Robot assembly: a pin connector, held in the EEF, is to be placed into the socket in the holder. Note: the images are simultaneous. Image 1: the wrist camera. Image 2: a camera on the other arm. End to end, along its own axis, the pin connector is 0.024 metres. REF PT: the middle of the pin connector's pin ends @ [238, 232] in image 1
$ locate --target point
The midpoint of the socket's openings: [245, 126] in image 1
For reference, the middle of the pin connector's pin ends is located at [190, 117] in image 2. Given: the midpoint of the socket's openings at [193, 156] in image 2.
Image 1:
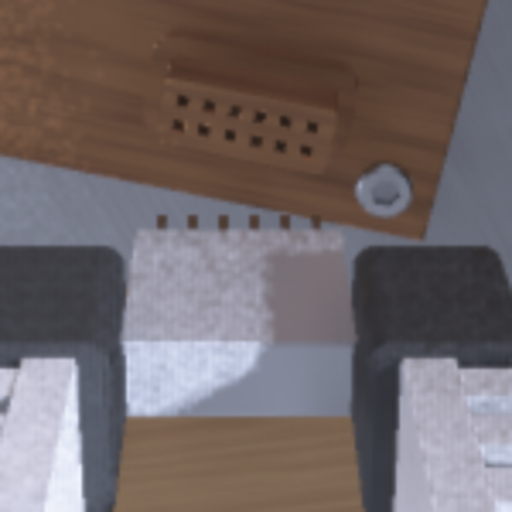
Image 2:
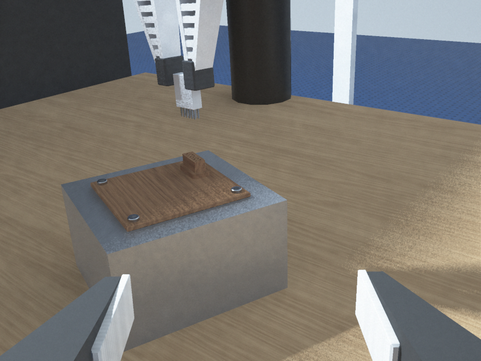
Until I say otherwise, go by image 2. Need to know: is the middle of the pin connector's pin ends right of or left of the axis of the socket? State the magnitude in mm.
0 mm

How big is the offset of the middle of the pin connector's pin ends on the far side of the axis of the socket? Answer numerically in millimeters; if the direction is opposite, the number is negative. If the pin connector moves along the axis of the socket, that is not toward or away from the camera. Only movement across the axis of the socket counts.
+1

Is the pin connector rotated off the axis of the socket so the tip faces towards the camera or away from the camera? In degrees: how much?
Towards, 4°

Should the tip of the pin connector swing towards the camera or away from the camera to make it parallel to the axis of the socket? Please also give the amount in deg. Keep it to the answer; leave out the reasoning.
Away, 4°

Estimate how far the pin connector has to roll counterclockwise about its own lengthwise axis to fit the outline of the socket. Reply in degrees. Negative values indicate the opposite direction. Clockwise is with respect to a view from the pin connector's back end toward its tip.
-11

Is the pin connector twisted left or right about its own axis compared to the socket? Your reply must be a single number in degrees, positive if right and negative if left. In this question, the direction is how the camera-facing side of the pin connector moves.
+11

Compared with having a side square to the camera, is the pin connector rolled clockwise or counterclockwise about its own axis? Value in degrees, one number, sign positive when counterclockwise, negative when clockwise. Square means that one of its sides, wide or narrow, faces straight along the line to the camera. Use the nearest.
+34
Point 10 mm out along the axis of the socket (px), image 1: [238, 164]
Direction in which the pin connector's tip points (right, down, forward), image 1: [0.00, -0.43, 0.90]
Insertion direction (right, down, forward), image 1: [0.07, -0.41, 0.91]
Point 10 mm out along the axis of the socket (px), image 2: [192, 140]
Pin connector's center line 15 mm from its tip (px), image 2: [187, 90]
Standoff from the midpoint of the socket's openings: 23 mm
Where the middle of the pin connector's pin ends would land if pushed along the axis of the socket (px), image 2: [193, 155]
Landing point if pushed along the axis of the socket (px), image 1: [255, 134]

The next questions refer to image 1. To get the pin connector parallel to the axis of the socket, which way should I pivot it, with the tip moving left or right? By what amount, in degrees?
Right, 4°

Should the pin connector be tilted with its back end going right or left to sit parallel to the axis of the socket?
Left
